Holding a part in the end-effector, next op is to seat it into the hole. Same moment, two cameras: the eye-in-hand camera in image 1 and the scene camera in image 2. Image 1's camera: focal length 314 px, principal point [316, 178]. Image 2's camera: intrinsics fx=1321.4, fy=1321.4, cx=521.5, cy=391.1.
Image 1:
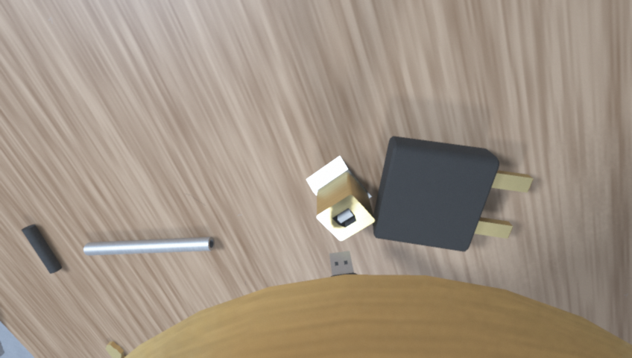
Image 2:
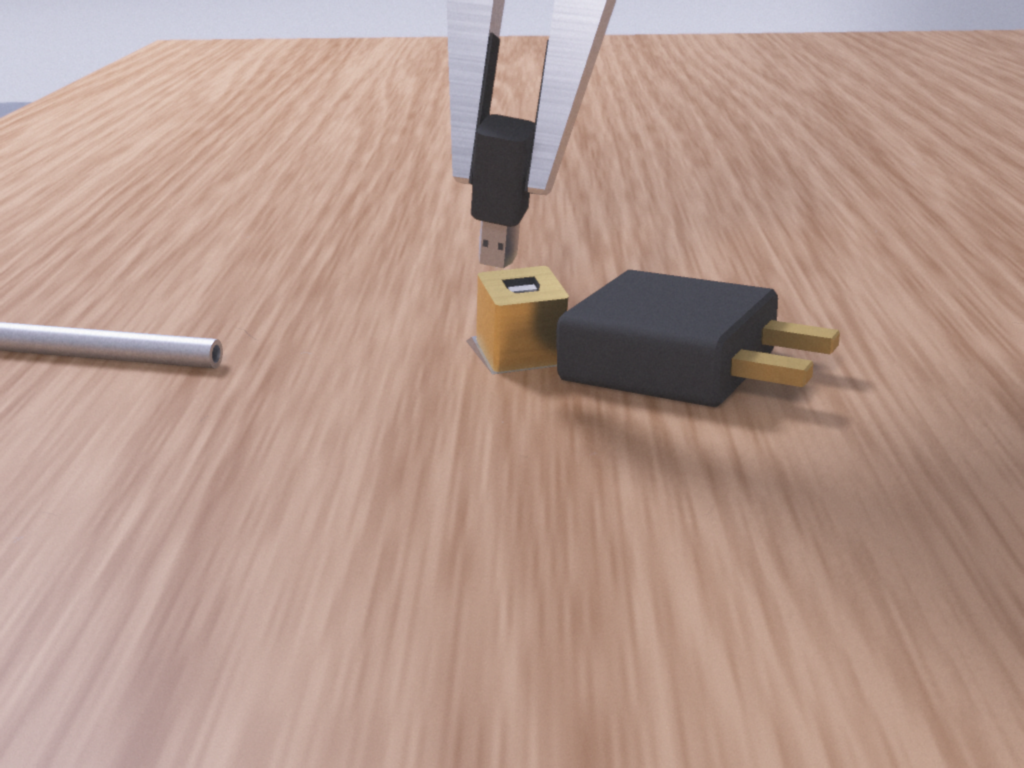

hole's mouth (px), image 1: [345, 218]
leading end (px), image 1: [339, 257]
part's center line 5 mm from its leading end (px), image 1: [341, 267]
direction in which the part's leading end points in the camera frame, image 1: [-0.06, -0.57, 0.82]
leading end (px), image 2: [496, 259]
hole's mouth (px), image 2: [522, 285]
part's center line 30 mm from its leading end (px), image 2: [505, 138]
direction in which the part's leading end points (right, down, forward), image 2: [-0.08, 0.80, 0.59]
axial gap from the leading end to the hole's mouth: 11 mm
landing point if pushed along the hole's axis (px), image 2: [494, 302]
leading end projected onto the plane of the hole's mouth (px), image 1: [338, 238]

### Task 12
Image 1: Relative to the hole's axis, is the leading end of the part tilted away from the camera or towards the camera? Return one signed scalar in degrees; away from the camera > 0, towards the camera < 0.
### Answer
-4

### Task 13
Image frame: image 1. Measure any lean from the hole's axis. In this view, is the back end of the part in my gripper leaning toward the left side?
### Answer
No

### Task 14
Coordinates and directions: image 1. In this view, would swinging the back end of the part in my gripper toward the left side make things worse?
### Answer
No

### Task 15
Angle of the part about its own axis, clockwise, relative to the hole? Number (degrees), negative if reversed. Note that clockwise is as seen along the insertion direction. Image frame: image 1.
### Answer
32

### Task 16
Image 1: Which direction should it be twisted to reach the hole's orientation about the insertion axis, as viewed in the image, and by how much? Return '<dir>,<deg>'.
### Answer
counterclockwise,32

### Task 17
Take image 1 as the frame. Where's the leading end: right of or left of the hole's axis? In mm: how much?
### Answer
left, 4 mm

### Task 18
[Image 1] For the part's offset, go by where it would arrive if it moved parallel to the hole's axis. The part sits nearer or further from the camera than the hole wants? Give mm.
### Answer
Further, 11 mm.

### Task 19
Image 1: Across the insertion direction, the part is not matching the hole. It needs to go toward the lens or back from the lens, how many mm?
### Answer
Toward the lens, 11 mm.

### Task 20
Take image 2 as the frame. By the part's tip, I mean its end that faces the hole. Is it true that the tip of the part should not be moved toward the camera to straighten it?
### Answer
No

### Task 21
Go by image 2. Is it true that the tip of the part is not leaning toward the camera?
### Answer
Yes
